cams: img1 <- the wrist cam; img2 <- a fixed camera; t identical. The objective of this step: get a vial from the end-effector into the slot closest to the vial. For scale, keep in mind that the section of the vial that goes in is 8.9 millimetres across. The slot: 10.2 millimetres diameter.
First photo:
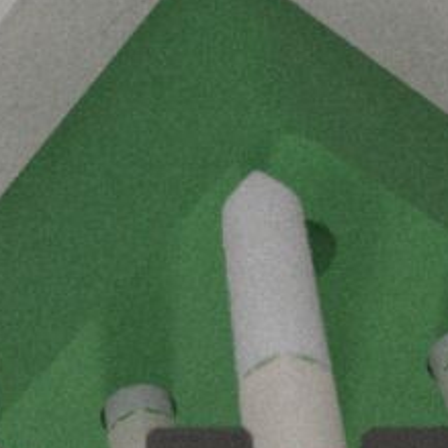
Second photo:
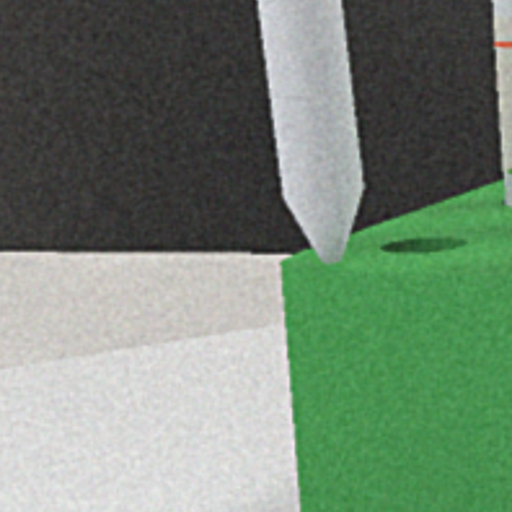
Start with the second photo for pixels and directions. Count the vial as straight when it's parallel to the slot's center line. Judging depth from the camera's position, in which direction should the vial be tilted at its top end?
Away from the camera's position

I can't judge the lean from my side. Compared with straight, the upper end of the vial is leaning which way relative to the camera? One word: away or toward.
toward

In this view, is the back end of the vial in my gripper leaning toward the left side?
Yes

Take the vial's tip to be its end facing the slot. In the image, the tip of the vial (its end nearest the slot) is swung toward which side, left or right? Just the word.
right

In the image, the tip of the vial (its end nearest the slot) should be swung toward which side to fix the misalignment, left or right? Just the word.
left

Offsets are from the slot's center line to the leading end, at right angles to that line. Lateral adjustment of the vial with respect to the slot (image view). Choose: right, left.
Right

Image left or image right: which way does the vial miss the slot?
Image left

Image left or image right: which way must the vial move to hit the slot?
Image right

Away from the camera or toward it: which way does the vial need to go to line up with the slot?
away

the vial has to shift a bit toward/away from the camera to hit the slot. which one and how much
away, 6.9 mm

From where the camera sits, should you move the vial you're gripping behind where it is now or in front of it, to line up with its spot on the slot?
Behind
